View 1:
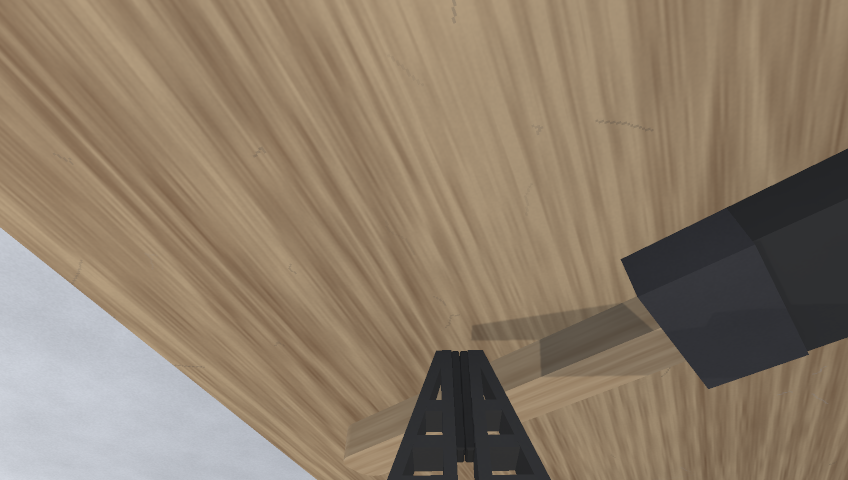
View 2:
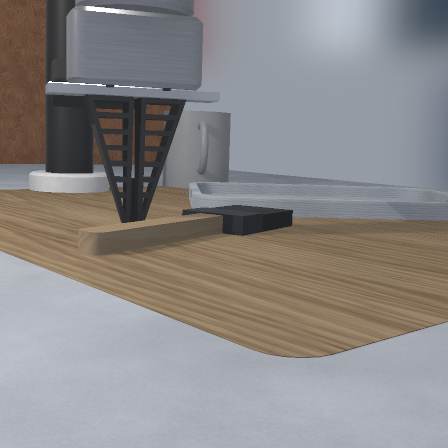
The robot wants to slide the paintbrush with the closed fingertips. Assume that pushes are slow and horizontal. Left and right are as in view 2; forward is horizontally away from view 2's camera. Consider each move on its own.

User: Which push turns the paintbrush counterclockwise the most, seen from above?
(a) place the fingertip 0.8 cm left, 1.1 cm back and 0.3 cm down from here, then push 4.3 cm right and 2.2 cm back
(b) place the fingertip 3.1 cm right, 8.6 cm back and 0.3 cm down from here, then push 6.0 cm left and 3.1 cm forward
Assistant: (a)

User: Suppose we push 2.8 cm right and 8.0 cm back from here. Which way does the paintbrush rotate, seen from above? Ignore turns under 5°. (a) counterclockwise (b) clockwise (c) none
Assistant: a

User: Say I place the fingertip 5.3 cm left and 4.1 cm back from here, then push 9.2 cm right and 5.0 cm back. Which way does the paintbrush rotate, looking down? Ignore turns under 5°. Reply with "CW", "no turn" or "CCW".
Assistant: CCW

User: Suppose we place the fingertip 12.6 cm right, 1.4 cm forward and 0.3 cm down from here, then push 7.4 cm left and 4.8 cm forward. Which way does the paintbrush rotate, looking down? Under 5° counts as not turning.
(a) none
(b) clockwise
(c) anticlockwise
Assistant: c

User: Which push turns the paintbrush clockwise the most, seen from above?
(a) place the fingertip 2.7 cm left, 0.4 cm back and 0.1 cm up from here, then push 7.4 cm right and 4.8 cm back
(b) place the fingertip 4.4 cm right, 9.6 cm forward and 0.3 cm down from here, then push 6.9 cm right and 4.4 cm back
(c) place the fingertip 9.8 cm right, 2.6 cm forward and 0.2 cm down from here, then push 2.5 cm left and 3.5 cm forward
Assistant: (b)

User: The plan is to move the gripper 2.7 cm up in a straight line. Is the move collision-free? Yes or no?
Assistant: Yes

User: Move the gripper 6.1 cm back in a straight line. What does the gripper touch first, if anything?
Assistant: The paintbrush

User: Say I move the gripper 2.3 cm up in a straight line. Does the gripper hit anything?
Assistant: No.

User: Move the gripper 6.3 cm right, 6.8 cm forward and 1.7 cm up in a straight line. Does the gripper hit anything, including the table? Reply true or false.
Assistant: false
